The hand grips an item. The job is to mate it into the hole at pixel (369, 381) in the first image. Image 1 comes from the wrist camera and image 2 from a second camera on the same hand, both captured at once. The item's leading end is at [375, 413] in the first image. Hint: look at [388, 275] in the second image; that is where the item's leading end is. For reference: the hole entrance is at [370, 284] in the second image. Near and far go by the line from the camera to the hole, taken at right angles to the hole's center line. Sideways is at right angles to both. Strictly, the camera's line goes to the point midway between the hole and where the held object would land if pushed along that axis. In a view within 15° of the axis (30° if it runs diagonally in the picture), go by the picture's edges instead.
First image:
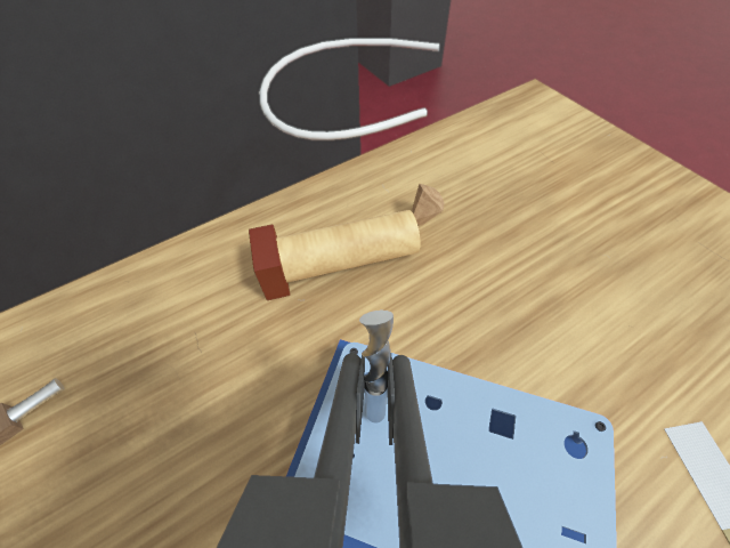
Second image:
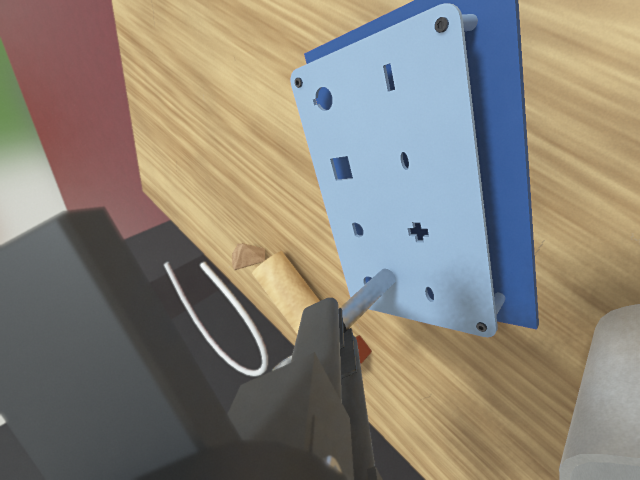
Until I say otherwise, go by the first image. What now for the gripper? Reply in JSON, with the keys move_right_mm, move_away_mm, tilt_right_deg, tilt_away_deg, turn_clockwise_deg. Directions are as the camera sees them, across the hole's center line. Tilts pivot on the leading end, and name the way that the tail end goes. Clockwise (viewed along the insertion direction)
{"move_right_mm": -2.9, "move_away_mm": 14.7, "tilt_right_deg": 0, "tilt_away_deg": 1, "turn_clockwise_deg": 0}
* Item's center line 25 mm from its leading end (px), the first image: [375, 396]
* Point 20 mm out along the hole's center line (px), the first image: [368, 365]
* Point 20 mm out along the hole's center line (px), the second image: [347, 305]
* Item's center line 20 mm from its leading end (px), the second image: [365, 297]
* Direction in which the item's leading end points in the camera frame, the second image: [0.64, -0.43, 0.64]
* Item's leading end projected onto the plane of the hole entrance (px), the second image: [389, 275]
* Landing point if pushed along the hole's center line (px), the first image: [375, 413]
